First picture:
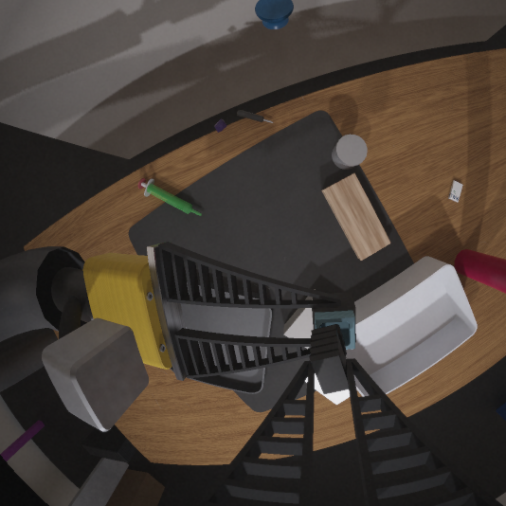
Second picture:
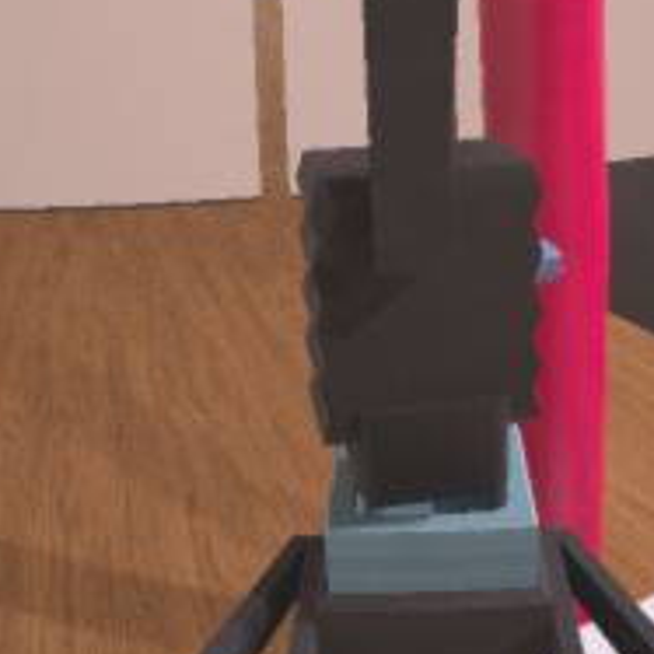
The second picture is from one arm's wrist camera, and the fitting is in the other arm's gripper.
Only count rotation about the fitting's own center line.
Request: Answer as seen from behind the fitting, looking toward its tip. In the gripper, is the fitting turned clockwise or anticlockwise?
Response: anticlockwise

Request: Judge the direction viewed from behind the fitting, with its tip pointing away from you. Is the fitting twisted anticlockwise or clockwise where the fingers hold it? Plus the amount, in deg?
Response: anticlockwise, 12 degrees
